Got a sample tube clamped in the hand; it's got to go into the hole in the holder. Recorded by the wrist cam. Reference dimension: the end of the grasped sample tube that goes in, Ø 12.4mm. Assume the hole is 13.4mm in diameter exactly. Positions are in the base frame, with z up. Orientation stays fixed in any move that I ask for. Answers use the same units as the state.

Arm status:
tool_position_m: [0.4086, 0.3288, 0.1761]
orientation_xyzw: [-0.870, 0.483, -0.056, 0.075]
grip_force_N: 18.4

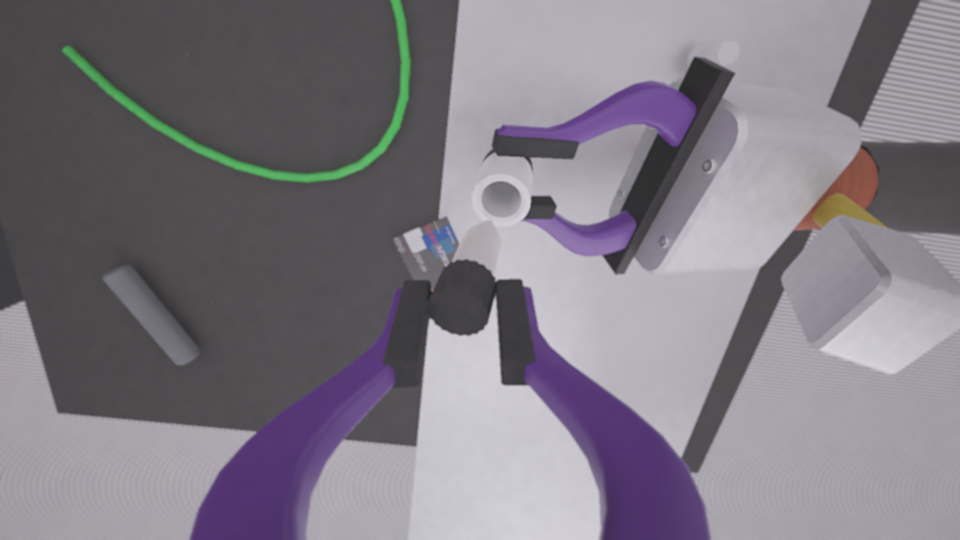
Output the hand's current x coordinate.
0.4086
